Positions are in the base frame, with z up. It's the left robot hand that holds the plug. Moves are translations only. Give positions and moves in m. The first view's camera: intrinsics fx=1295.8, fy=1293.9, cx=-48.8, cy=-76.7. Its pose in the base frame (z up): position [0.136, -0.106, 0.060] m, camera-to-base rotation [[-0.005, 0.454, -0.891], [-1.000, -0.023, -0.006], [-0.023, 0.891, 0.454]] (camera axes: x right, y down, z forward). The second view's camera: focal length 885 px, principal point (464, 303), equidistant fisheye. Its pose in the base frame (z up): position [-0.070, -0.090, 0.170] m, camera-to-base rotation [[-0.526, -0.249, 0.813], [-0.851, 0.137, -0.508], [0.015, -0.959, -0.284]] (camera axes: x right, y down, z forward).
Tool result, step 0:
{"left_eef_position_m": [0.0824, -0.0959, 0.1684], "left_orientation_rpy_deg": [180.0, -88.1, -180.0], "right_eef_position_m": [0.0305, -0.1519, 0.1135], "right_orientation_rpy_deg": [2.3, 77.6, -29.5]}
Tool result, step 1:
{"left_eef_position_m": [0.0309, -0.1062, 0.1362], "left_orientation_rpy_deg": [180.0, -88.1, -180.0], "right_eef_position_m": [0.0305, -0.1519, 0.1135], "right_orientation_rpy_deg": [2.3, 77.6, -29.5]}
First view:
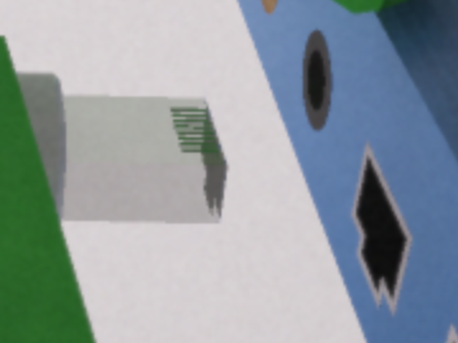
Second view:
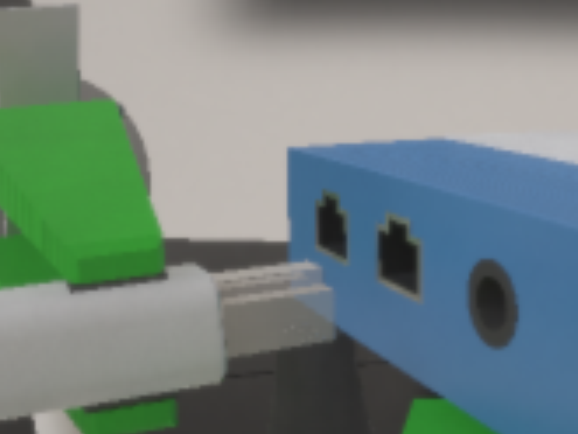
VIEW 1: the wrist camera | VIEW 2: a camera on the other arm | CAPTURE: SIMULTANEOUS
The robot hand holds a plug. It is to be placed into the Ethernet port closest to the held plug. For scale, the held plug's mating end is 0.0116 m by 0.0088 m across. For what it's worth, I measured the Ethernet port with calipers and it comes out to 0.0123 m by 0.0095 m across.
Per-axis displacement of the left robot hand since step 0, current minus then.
[-0.0515, -0.0103, -0.0322]
